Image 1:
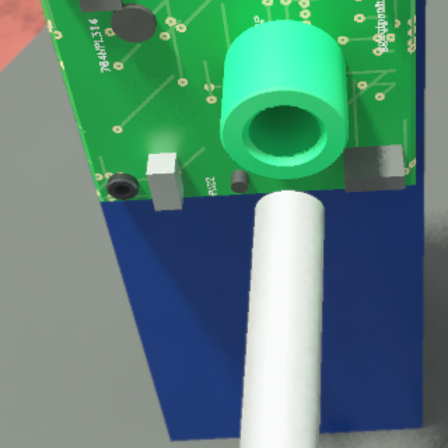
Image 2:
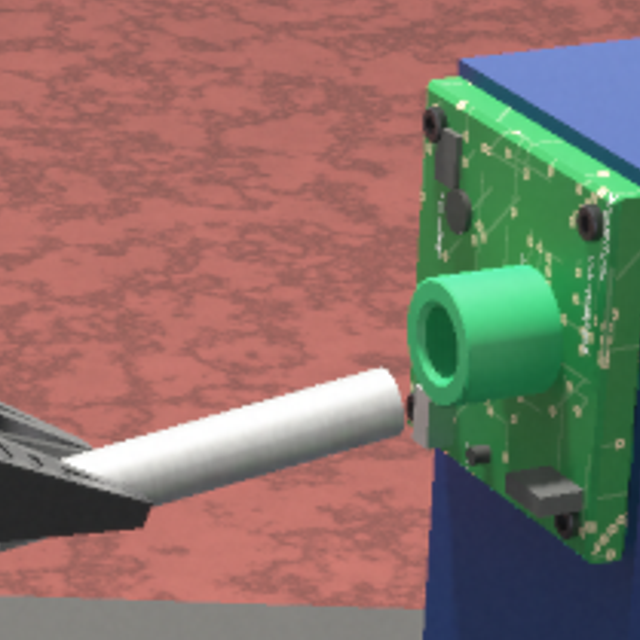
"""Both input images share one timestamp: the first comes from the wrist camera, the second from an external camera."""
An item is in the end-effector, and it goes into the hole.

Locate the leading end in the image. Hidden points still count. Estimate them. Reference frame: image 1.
(290, 210)
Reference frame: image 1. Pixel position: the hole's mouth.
(284, 136)
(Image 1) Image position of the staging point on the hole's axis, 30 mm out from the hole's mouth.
(283, 287)
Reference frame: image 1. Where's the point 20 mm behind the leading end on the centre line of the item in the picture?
(285, 324)
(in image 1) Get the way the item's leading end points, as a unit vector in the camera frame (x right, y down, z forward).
[0.01, -0.81, 0.59]
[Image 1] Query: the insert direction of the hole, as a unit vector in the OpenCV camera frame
[-0.03, -0.71, 0.71]
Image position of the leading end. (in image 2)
(389, 401)
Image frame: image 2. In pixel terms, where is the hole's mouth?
(436, 343)
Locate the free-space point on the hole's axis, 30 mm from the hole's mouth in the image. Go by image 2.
(263, 369)
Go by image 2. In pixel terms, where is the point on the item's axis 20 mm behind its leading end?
(271, 436)
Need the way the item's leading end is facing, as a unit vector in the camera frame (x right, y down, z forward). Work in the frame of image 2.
[0.90, -0.29, 0.32]
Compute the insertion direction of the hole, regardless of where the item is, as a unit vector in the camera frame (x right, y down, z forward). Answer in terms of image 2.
[0.88, -0.17, 0.43]
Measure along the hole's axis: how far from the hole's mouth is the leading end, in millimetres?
8.0 mm
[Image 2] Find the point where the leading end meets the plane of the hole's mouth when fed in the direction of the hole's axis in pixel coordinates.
(434, 394)
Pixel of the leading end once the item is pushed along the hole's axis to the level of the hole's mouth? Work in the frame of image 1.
(290, 173)
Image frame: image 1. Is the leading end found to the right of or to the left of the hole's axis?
right
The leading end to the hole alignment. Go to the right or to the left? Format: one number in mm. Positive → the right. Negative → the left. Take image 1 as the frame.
-0.9
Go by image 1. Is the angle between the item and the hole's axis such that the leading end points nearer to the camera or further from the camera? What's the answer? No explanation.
nearer
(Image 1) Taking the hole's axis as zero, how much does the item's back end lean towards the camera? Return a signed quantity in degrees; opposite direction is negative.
-9
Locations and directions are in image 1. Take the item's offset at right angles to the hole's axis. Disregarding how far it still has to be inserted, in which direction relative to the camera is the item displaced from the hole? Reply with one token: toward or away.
away
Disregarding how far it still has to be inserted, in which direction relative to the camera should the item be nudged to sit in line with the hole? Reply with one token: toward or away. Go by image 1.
toward
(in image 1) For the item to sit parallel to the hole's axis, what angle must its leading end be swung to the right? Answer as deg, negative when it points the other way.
-2
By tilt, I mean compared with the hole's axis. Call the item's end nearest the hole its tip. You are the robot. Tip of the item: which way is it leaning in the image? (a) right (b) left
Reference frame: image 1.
a
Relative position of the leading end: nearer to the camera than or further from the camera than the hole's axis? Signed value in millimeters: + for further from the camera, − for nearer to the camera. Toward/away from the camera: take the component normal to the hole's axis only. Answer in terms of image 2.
3.4
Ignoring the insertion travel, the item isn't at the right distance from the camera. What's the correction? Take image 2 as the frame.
Bring it closer to the camera.
